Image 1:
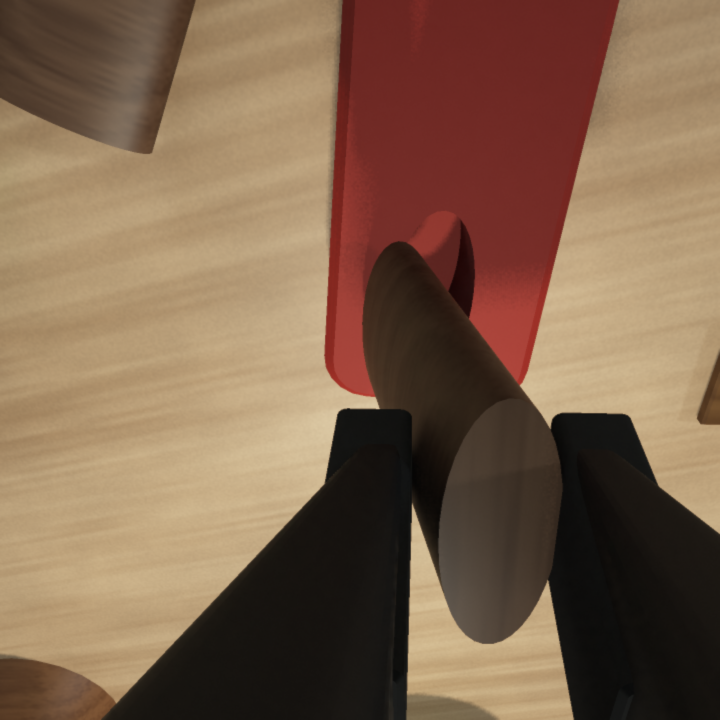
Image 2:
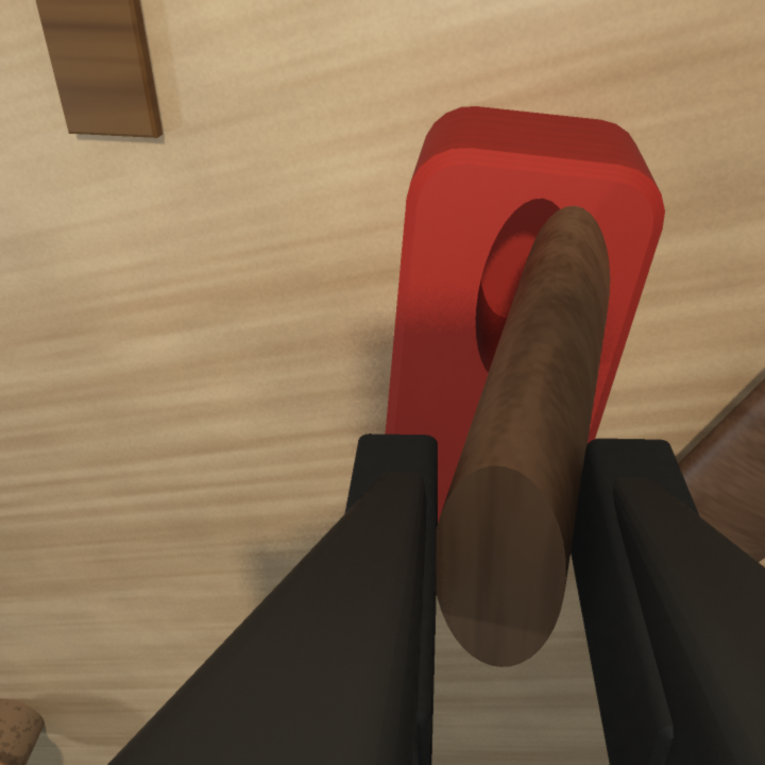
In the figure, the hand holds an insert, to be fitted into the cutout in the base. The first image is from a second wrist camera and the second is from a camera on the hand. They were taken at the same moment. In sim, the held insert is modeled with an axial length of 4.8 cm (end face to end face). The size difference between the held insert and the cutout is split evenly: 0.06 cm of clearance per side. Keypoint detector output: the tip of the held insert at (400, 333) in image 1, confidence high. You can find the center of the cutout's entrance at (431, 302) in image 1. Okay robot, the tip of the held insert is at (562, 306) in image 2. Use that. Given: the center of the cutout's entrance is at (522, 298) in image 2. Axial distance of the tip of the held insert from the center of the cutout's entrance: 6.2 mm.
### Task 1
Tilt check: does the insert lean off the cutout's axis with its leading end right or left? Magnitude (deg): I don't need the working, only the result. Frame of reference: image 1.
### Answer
11 degrees left
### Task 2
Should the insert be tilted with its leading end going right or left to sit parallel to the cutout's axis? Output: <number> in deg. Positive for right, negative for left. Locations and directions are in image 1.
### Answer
11
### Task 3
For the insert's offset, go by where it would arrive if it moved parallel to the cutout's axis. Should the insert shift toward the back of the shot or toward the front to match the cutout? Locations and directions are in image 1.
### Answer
Toward the front
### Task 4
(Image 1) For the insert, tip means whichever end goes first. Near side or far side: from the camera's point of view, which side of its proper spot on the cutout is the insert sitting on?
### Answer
Far side
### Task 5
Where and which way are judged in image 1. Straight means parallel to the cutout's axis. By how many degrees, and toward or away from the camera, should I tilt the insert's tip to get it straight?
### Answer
4 degrees, toward the camera.
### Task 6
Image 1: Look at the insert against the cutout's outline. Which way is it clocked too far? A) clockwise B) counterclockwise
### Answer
B
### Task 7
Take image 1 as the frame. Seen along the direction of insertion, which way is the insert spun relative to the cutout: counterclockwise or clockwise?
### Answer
It's spun counterclockwise.
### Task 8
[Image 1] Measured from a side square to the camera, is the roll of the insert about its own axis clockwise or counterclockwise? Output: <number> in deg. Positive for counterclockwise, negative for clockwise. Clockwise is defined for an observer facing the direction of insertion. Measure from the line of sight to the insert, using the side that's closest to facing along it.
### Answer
-23
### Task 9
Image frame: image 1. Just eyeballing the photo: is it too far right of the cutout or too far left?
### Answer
It's too far left.
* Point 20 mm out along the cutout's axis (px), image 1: (441, 366)
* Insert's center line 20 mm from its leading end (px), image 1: (430, 394)
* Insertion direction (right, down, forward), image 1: [0.03, -0.53, 0.85]
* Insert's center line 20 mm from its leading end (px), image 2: (541, 393)
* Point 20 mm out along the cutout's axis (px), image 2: (524, 371)
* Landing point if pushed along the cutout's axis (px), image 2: (560, 286)
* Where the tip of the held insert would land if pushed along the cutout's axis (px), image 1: (399, 315)
